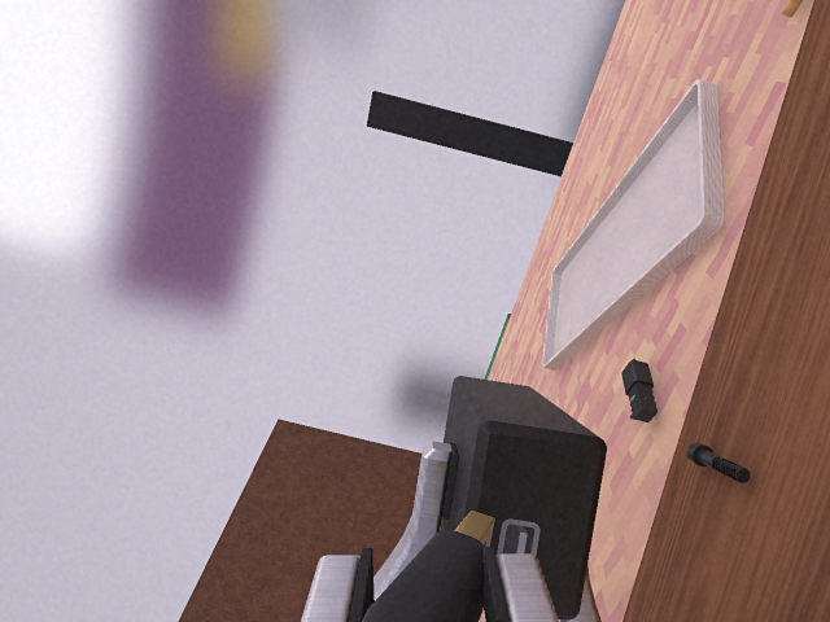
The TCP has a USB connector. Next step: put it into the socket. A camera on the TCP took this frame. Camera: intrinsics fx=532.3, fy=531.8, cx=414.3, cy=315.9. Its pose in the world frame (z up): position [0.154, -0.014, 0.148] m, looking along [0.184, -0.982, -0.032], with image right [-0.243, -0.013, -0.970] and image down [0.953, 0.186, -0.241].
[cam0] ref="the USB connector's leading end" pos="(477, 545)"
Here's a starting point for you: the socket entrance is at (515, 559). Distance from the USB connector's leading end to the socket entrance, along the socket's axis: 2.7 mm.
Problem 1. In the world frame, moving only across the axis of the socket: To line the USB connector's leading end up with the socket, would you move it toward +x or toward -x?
+x

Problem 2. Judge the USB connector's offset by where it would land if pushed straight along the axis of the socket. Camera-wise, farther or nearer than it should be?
Nearer

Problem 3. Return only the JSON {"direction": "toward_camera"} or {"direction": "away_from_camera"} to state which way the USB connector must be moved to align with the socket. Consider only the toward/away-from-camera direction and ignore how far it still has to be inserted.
{"direction": "away_from_camera"}

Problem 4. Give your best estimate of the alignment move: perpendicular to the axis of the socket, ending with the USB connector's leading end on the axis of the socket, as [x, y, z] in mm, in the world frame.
[1.9, 0.4, -8.1]

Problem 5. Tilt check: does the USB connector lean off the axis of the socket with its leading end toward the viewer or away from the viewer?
away

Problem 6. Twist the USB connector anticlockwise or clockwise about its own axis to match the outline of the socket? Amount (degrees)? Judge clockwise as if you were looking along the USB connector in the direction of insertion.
2° anticlockwise

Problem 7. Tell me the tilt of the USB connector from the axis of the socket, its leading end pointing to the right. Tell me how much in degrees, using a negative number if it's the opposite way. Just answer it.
21

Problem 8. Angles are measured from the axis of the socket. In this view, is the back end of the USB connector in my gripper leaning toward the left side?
Yes

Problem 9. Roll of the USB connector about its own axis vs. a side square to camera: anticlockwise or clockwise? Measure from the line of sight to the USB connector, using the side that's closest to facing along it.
anticlockwise

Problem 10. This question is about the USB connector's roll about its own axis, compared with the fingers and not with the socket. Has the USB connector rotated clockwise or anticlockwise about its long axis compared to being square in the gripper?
clockwise

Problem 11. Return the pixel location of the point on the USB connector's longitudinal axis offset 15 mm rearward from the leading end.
(450, 585)

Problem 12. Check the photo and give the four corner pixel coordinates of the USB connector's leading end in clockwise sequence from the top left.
(471, 509), (495, 517), (483, 582), (459, 573)

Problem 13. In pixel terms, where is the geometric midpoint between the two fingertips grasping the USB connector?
(428, 574)

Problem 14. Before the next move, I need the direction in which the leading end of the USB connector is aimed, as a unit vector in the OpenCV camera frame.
[0.38, 0.00, 0.93]

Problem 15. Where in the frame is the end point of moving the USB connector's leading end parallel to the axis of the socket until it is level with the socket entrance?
(475, 538)
